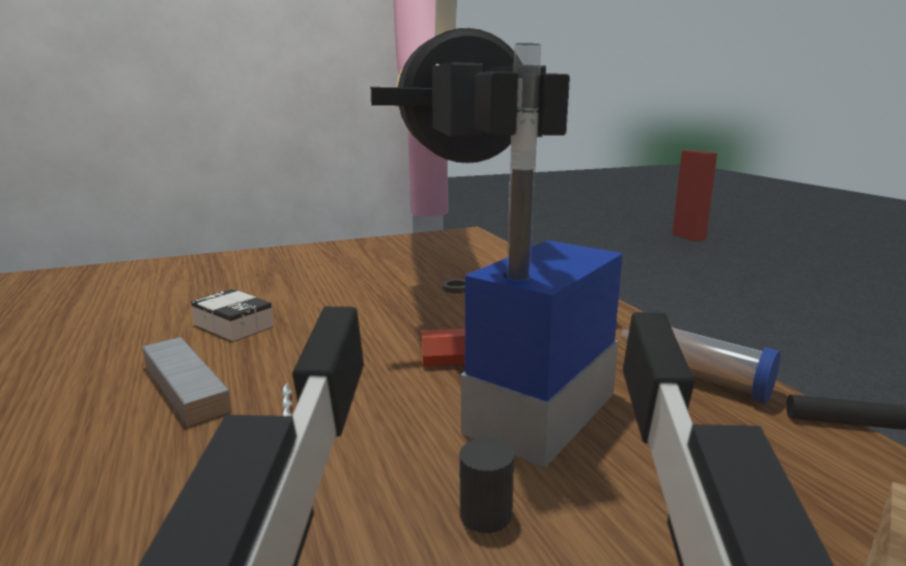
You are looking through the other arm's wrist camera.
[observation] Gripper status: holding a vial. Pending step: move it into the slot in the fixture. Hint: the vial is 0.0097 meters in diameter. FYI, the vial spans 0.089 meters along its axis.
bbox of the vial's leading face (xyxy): [507, 274, 528, 281]
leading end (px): (518, 277)

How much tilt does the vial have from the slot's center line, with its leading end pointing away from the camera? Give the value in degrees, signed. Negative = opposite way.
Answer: 0

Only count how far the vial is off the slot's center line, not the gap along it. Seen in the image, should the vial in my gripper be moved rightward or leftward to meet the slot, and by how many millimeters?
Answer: Leftward, 1.0 mm
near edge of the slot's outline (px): (515, 279)

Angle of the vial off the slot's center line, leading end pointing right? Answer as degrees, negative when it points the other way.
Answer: -1
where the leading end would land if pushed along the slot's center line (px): (518, 278)
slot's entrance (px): (515, 275)
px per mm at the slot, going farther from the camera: 0.8
